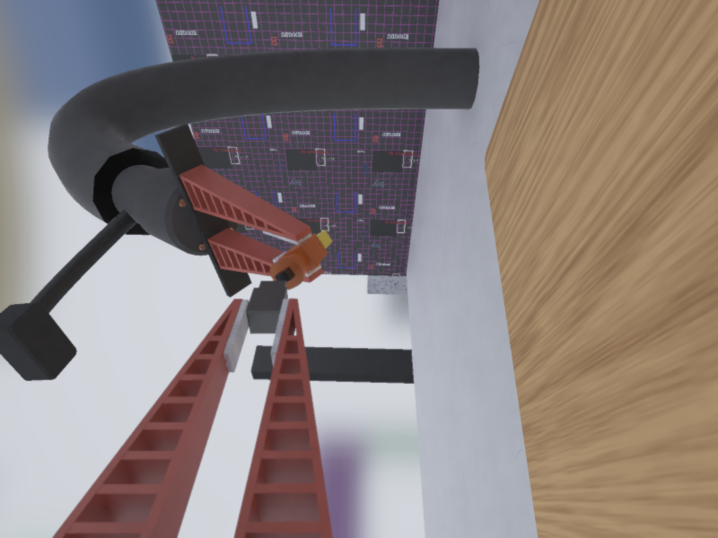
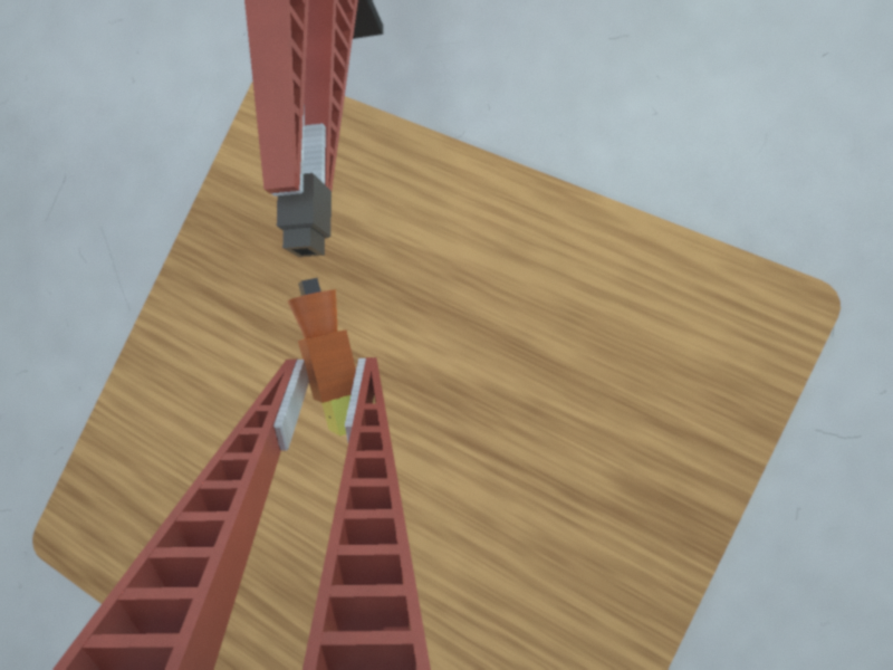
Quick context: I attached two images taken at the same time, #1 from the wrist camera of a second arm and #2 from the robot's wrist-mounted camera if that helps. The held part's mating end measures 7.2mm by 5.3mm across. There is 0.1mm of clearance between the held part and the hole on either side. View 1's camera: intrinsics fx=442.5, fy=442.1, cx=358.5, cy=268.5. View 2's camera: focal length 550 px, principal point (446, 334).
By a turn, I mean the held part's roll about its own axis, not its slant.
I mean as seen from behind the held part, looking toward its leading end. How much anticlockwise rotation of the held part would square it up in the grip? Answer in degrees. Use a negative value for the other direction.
+25
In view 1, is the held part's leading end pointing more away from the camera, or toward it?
toward
